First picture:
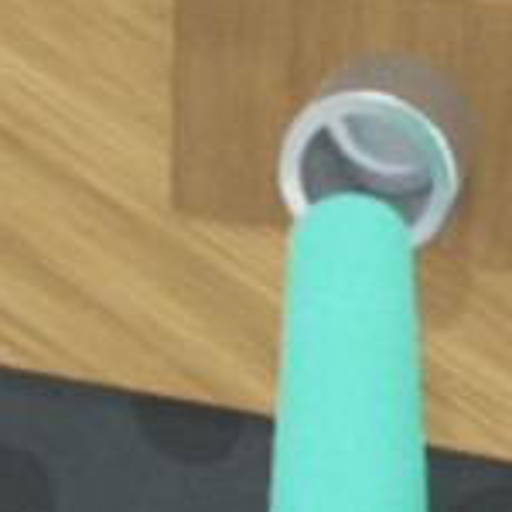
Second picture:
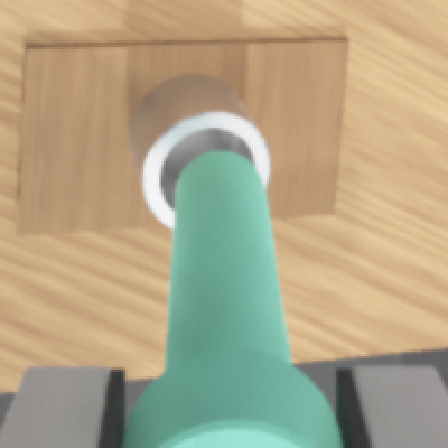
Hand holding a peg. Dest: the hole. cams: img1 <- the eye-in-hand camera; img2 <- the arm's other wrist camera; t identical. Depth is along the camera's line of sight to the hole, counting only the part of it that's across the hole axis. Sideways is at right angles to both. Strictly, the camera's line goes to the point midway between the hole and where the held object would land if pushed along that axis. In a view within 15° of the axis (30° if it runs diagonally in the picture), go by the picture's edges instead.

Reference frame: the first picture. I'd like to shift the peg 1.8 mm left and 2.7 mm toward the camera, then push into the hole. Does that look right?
Not yet. Swing the peg's tail end 15.0° left, pivoting on its tip. Then make that move, and guide it straight in.
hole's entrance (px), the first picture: (364,178)
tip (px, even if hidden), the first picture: (349,237)
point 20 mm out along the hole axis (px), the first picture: (327,246)
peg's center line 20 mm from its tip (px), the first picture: (349,339)
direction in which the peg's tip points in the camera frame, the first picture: [-0.01, -0.54, 0.84]
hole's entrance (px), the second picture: (208,175)
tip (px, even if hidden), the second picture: (220,190)
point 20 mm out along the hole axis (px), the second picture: (237,241)
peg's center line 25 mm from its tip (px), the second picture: (223,264)
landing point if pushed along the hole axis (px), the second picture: (205,158)
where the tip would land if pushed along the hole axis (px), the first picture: (368,202)
